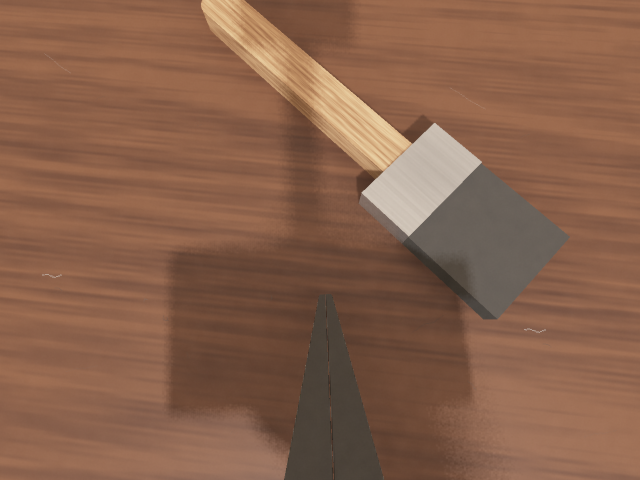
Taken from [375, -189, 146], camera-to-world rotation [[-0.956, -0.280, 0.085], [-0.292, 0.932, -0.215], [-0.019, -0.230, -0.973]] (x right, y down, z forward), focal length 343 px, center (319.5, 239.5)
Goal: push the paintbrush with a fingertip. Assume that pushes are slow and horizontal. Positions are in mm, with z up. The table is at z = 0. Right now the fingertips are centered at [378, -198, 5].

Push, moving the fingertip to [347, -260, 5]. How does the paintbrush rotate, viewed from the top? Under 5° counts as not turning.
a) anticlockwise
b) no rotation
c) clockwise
a
